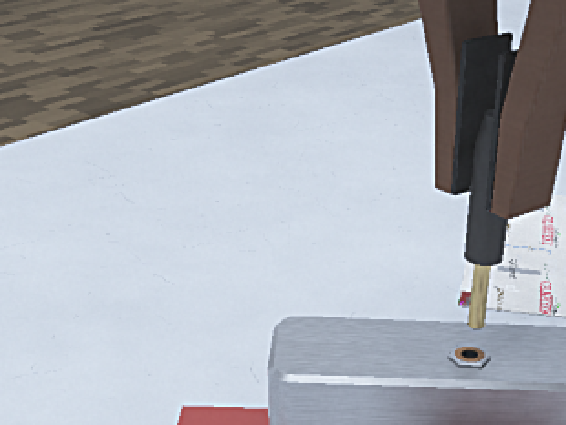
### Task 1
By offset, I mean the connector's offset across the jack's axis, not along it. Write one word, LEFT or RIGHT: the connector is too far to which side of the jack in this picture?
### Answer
RIGHT
